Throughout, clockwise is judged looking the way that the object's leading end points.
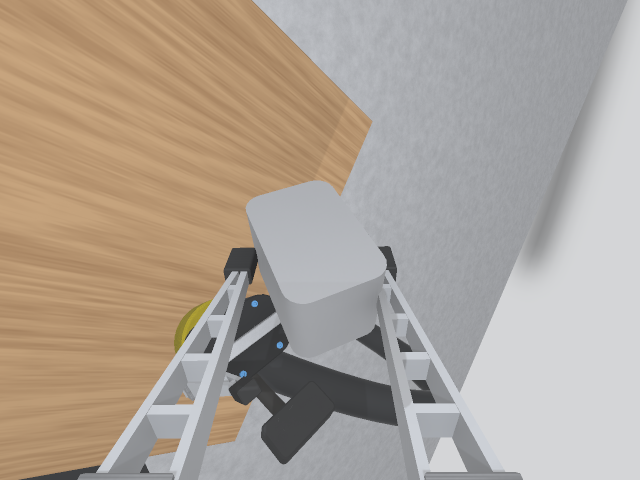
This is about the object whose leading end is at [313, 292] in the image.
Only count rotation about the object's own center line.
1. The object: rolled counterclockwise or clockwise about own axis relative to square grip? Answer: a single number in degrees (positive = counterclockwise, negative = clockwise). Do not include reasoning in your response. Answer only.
24

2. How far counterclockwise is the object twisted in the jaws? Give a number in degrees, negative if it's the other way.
24
